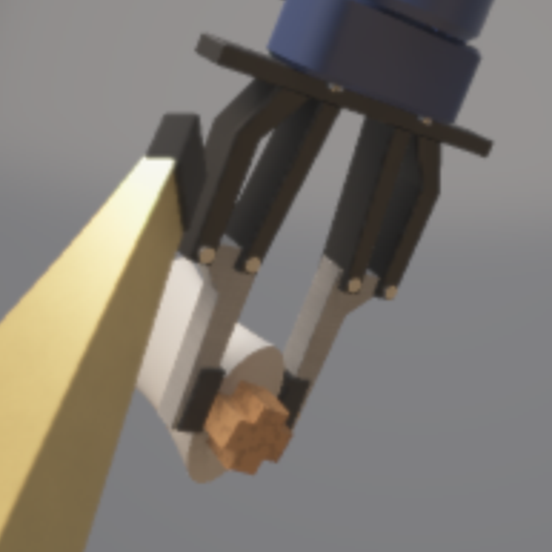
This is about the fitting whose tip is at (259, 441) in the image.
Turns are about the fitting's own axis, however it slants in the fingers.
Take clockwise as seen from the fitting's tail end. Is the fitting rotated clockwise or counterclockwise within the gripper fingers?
Counterclockwise
